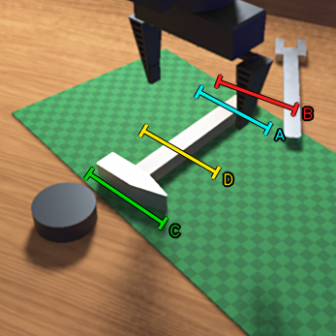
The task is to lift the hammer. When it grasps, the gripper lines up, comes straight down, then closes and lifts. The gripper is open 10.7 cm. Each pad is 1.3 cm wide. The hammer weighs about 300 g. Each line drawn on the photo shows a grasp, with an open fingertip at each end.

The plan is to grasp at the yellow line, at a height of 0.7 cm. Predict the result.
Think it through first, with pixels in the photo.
Open fingertips: (143, 130) and (216, 172)
Way in: clear.
The fingers overlap it by 0.9 cm from their tips.
Width at the pads: 1.9 cm
Once gripped, the pads press on it head-on.
Weight: about 300 g
Center of mass: (139, 173), 5.7 cm horizontally from the middle of where it's gripped
The pads can hold that.
Answer: It's held firmly, and lifts cleanly.
